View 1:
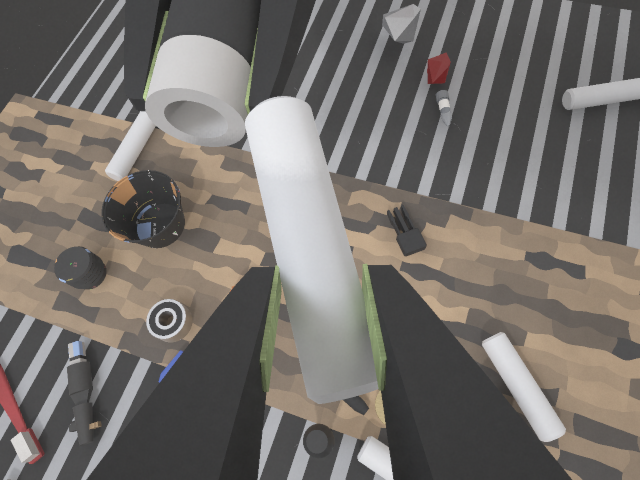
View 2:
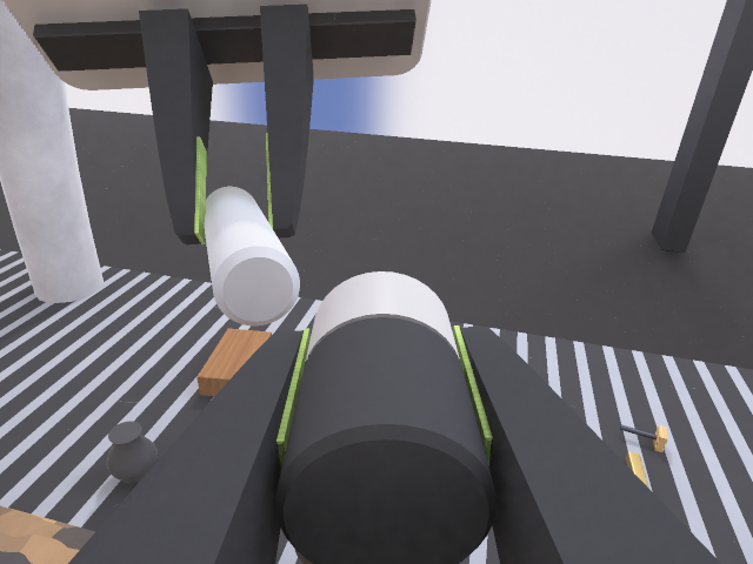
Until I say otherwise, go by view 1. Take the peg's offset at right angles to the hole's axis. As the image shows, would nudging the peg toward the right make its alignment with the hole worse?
Yes

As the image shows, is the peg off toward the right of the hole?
Yes

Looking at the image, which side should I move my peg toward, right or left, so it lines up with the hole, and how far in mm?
Left, 23 mm

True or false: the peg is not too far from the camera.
True

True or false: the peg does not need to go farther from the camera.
False

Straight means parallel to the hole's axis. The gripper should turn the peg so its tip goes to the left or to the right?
So the tip goes to the right.
